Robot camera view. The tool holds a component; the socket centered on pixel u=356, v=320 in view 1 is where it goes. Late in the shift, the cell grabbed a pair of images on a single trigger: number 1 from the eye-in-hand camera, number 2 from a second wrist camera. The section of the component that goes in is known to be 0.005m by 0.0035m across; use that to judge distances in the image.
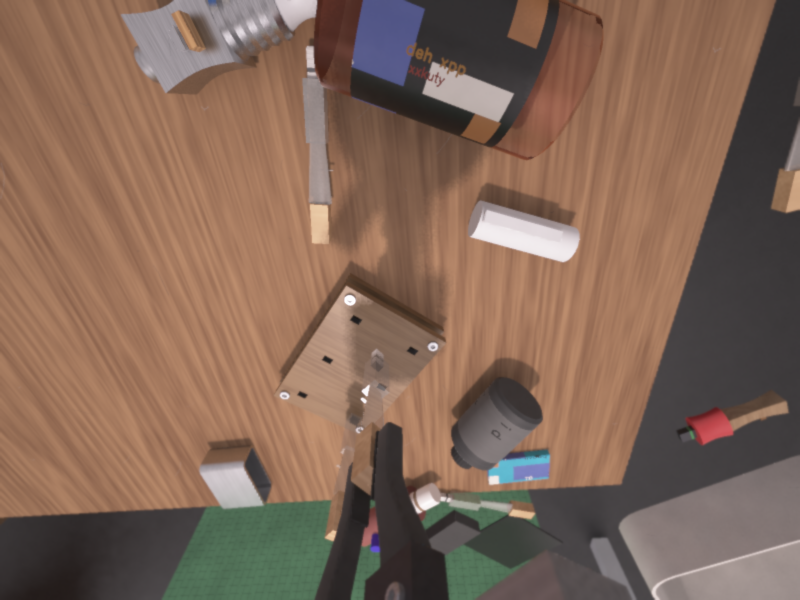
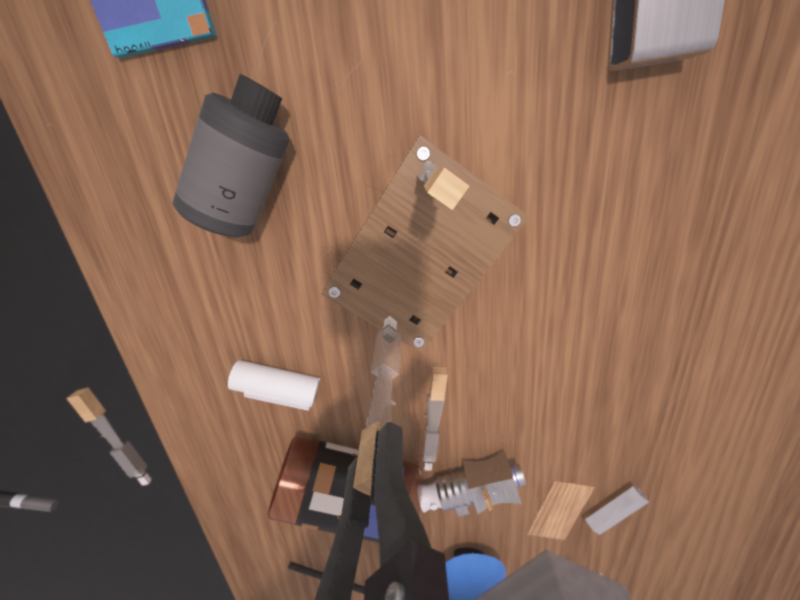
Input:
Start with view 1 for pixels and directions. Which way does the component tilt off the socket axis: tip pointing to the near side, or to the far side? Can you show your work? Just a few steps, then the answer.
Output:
If it were straight, the component would be seen about 37° from end-on
It's seen about 26° from end-on
Its back end leans 37 - 26 = 11° to the near side, so its tip points to the far side
So: far side
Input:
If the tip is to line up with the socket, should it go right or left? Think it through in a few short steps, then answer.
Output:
Tip at x=377, y=353, socket at x=356, y=320
Gap along the axis ≈ 18.0 mm
Pushed straight in, it lands at x=379, y=333
Its miss has a component of 25.5 px right
Scale that way ≈ 1.81 px/mm
Offset = 25.5 / 1.81 = 14.1 mm
So: left
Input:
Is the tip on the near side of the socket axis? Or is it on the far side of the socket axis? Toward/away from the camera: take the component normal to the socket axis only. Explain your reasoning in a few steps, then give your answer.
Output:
View 1: tip at x=377, y=353, socket at x=356, y=320
View 2: tip at x=390, y=320, socket at x=415, y=320
Let g be the gap along the axis, d the offset away from view 1's camera, and s the offset to the right in view 1
s ≈ 14.1 mm
In view 1 it looks 14.5 mm out along the axis: 0.54 g + 0.84 d - 0.06 s = 14.5
In view 2 it looks -0.9 mm out along the axis: 0.44 g - 0.87 d - 0.23 s = -0.9
Solving: g = 18.3 mm, d = 6.5 mm
So: far side
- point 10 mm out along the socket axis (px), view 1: x=353, y=330
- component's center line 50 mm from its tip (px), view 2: x=382, y=400
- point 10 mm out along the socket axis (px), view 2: x=415, y=328
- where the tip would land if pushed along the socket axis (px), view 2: x=391, y=305
